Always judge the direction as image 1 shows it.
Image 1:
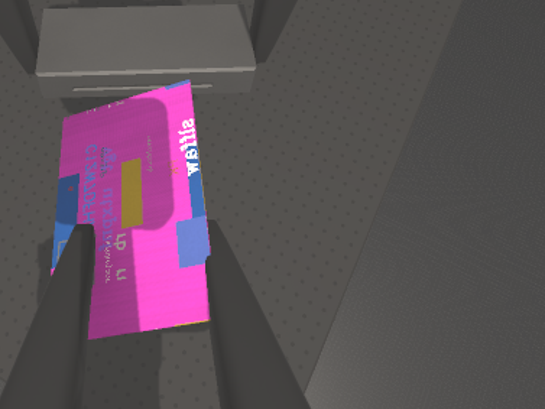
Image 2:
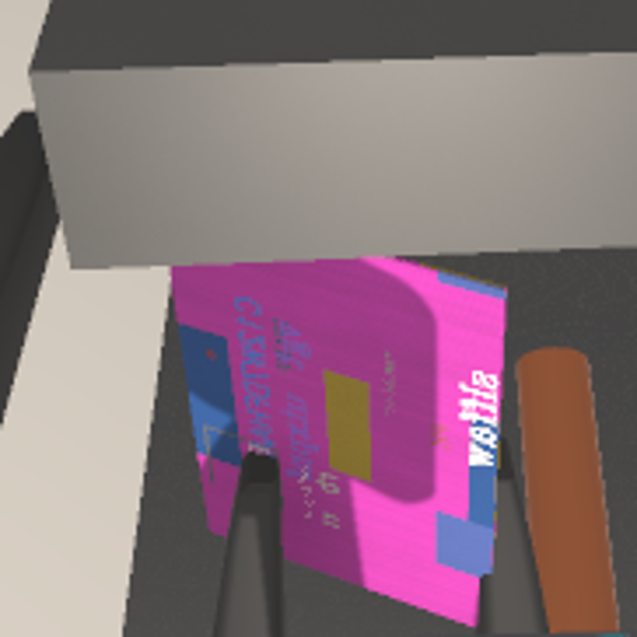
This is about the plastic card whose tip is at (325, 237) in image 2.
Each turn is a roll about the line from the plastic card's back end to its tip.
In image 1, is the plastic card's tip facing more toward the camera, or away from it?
away
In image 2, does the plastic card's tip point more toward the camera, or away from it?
toward
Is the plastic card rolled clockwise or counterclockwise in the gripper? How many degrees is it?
counterclockwise, 23°
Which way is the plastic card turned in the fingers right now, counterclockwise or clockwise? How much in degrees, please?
counterclockwise, 23°
